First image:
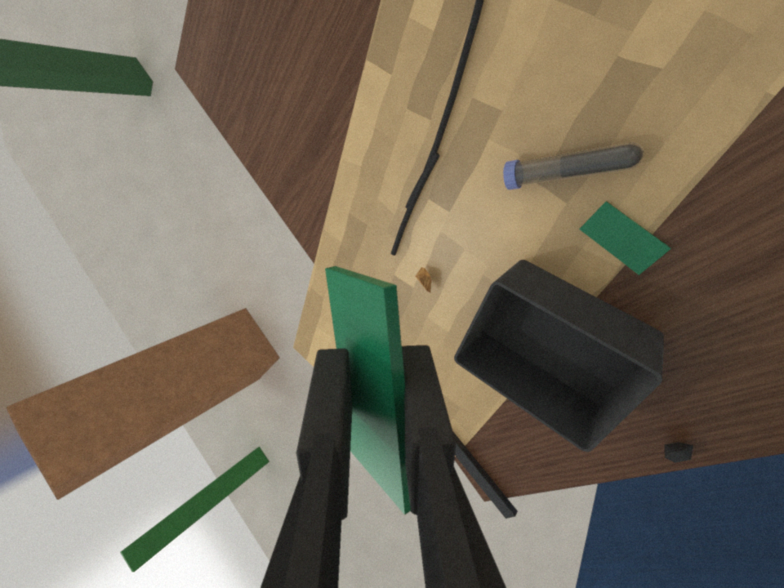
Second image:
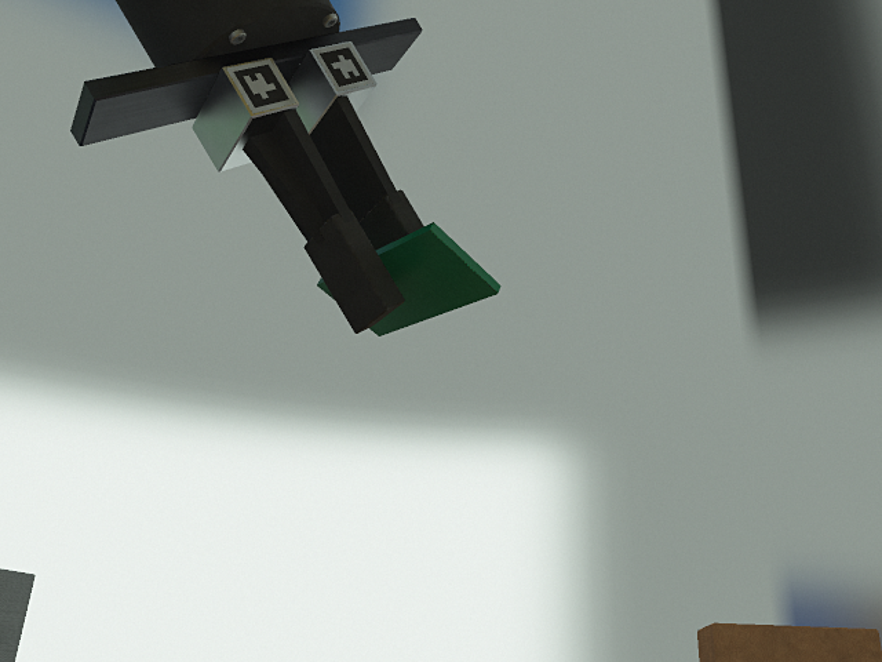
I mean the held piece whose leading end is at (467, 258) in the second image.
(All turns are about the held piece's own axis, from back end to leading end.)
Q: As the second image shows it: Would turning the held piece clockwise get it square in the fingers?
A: Yes
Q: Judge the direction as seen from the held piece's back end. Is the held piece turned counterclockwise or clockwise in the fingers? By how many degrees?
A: Clockwise, 30 degrees
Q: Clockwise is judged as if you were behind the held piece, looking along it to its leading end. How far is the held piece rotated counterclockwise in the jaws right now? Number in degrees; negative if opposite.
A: -30
